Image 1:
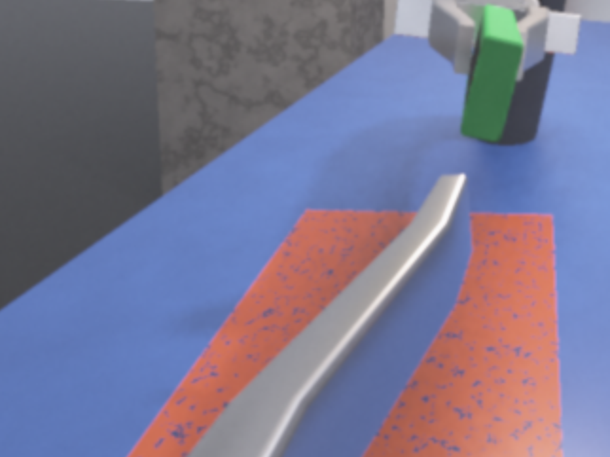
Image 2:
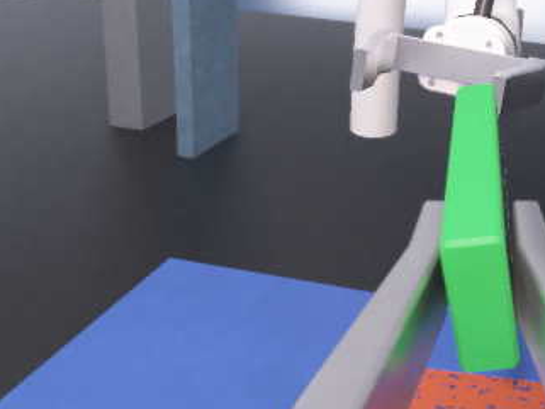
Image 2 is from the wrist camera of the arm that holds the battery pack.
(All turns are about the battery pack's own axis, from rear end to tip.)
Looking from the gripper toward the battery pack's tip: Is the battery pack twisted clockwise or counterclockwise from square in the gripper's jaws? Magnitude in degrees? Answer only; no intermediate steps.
counterclockwise, 7°
